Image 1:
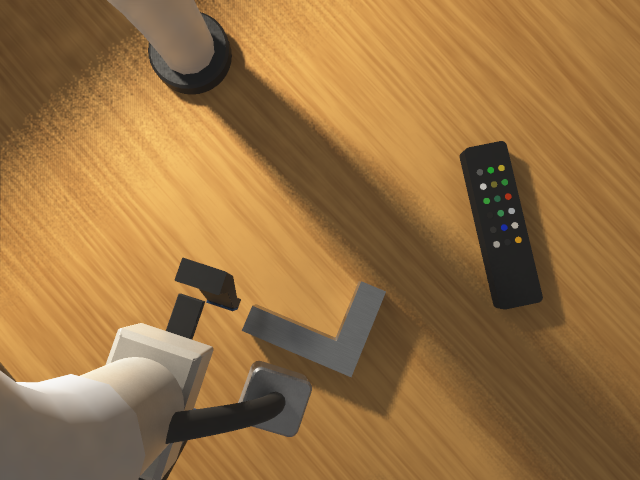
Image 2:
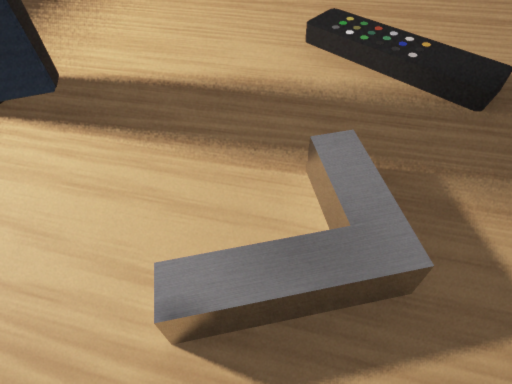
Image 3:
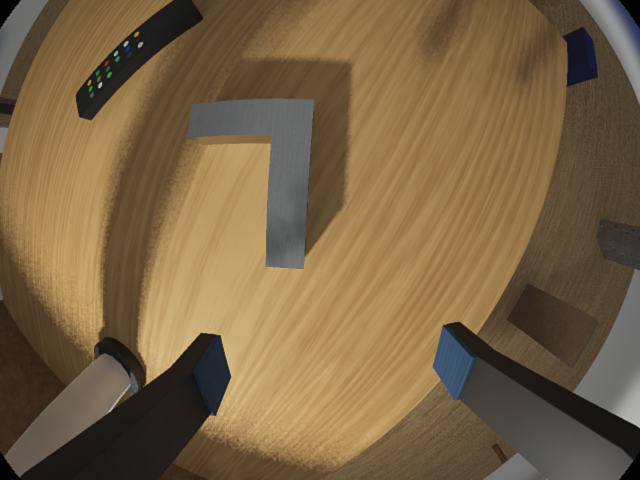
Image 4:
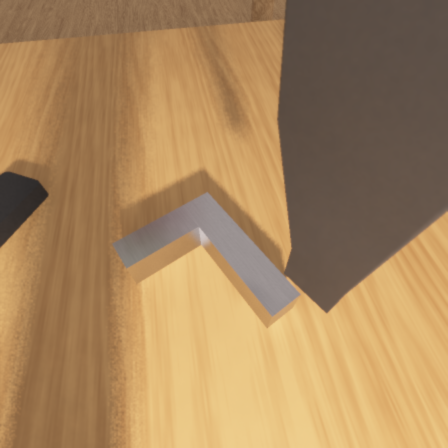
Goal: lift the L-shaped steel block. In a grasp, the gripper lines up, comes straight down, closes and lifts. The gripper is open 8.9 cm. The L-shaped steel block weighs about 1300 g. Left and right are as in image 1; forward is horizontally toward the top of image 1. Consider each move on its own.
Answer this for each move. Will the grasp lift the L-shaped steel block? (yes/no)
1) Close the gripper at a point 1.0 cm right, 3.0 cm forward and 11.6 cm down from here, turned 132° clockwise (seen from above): no
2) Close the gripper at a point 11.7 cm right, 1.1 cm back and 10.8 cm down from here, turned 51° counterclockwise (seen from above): yes
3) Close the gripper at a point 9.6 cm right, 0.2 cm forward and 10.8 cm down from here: yes
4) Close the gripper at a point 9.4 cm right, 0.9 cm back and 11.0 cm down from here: yes
